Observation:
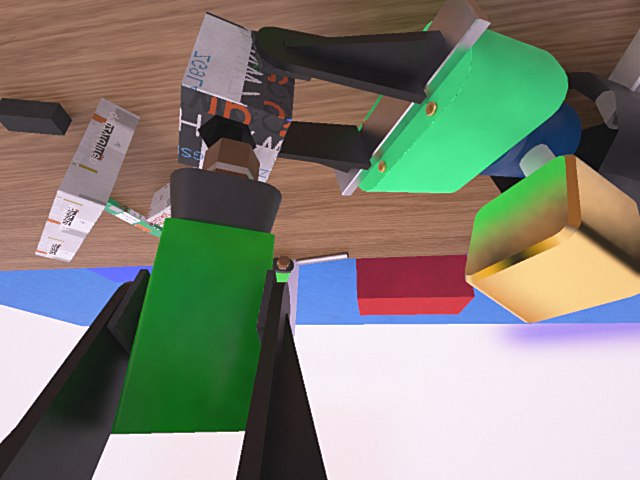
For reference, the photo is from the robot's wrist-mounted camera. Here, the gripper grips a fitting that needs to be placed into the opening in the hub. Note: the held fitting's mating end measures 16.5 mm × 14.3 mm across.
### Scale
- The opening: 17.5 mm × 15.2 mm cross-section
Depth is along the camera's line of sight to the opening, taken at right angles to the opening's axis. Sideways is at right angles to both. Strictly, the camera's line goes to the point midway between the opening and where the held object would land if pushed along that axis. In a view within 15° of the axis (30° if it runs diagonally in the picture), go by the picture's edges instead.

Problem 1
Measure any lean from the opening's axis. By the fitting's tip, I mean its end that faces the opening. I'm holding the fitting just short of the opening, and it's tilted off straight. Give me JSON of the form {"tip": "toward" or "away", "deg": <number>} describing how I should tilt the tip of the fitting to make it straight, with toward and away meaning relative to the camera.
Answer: {"tip": "away", "deg": 3}
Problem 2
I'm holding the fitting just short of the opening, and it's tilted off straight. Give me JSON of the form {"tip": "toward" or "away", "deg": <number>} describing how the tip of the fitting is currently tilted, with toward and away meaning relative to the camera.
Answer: {"tip": "toward", "deg": 3}
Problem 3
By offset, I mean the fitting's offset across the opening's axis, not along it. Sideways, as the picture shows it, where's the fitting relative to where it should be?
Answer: Too far right
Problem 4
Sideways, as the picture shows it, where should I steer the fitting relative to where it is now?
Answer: Further left
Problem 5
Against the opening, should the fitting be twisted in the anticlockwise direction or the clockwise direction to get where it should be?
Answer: clockwise
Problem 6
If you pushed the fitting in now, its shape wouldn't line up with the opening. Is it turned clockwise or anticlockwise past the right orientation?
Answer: It's turned anticlockwise past it.
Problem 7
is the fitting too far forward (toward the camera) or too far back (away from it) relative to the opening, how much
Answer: too far back, 5 mm
